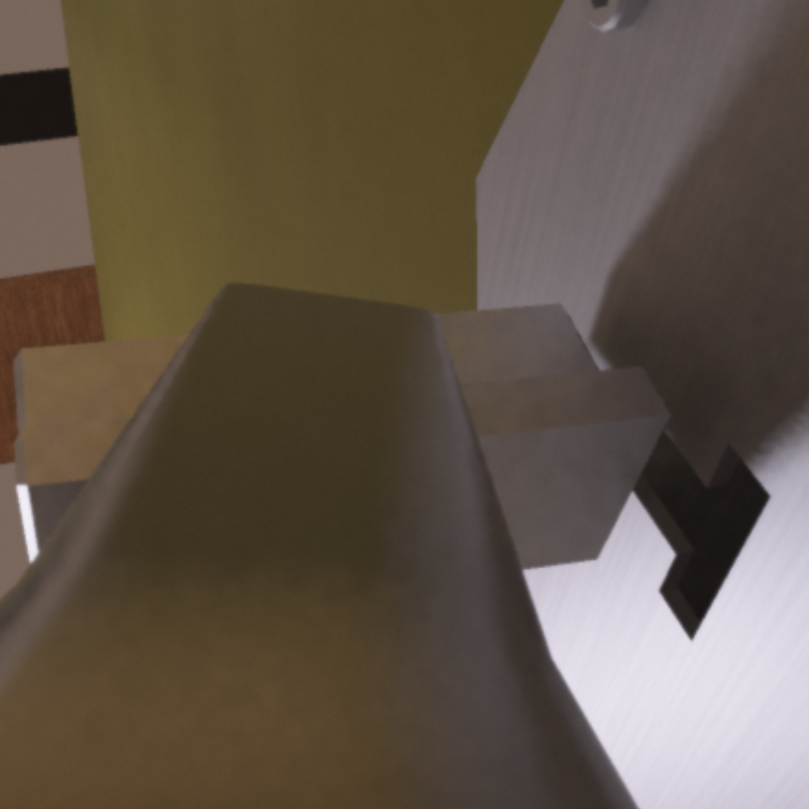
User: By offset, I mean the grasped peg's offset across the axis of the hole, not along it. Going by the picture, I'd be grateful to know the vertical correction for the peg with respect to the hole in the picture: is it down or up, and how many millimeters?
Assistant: Down, 7.3 mm

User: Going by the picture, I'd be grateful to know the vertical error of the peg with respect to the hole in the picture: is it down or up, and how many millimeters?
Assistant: Up, 7.3 mm

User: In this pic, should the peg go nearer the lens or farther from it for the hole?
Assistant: Nearer

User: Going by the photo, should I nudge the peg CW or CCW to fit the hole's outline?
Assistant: Nudge it 2.8° CCW.

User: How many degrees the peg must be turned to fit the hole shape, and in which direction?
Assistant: 2.8° counterclockwise

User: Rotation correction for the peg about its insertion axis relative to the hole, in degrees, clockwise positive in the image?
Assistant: -2.8

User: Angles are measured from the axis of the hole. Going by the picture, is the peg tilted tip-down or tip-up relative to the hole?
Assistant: tip-down
